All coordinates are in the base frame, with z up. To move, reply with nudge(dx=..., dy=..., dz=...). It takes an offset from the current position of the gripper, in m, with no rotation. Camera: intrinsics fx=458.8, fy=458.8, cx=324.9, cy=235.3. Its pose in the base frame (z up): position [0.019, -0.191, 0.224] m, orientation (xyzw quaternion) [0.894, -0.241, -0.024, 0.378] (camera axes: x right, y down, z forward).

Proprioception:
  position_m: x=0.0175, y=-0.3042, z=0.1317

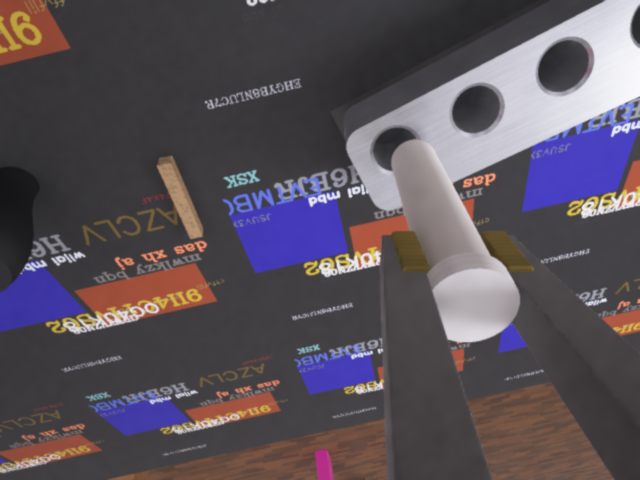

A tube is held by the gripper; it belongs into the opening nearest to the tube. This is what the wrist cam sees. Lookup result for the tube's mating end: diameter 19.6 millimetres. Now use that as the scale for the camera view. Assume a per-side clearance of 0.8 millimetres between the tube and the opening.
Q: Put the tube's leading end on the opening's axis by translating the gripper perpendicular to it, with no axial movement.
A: nudge(dx=-0.0050, dy=0.0034, dz=-0.0011)
